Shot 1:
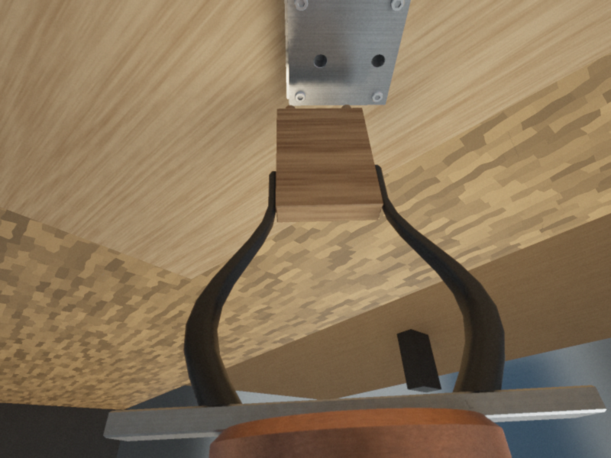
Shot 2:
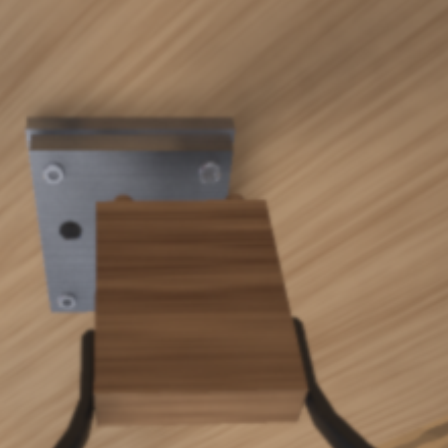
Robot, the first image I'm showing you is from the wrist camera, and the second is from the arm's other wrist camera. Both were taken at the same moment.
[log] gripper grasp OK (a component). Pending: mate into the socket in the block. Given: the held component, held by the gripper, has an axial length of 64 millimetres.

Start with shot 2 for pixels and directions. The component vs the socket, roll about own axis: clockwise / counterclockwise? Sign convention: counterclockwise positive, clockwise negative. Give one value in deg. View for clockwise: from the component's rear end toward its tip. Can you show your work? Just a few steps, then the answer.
Across its tip, its midline runs from (113, 201) to (243, 200)
Matched to the socket, that would run from (113, 201) to (243, 200)
So it's rolled about 0°
Answer: 0
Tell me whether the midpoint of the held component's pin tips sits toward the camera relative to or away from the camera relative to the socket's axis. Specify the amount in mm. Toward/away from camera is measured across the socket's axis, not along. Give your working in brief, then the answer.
Shot 2: tip at (178, 201), socket at (120, 230)
Shot 1: tip at (318, 108), socket at (349, 61)
Let g be the gap along the axis, d the offset away from shot 2's camera, and s the offset to the right in shot 2
s ≈ 15.3 mm
In shot 2 it looks -6.8 mm out along the axis: 0.61 g + 0.79 d - 0.05 s = -6.8
In shot 1 it looks 15.8 mm out along the axis: 0.5 g - 0.83 d - 0.22 s = 15.8
Solving: g = 11.2 mm, d = -16.3 mm
Answer: Toward, 16.3 mm
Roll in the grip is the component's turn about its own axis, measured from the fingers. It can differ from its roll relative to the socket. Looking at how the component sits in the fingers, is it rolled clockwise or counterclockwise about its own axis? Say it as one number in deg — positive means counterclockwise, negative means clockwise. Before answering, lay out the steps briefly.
Across its tip, its midline runs from (113, 201) to (243, 200)
Square in the fingers, that would run from (113, 205) to (243, 196)
So it's rolled about 4° clockwise
Answer: -4
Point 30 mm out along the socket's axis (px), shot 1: (357, 100)
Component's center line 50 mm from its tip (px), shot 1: (326, 185)
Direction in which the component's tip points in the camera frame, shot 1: [-0.04, -0.82, 0.57]
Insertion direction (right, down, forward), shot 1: [-0.04, -0.82, 0.57]
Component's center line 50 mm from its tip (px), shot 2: (194, 354)
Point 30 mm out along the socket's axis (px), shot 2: (122, 308)
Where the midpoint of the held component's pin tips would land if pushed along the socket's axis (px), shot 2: (175, 173)
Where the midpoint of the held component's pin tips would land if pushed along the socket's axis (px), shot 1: (316, 94)
